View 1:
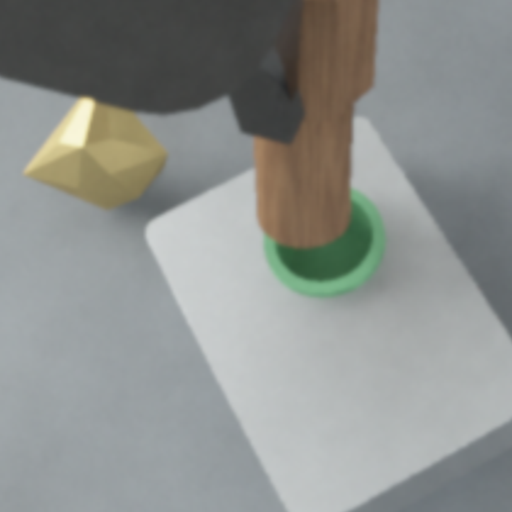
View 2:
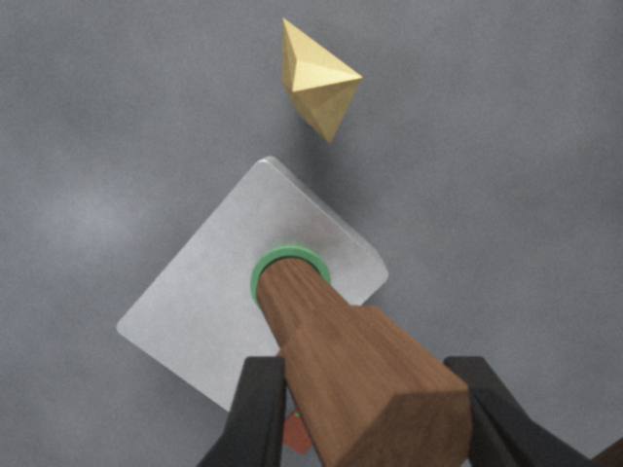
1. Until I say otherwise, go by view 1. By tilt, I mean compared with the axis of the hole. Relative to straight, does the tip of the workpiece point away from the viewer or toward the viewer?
toward

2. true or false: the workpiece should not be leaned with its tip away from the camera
false

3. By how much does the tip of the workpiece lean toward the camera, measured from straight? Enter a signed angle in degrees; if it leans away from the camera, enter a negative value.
17°

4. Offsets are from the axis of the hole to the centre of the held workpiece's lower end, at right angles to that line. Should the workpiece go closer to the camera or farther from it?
Closer

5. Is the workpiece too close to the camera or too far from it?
Too far

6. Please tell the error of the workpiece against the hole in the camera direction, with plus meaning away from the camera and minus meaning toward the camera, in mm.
+1.9 mm

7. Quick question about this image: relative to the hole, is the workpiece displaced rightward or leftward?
It's displaced leftward.

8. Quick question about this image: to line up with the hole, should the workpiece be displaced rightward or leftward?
It should be displaced rightward.

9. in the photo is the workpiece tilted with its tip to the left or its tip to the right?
left

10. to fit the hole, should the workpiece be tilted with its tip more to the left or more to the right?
right

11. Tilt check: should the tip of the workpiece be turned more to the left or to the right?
right
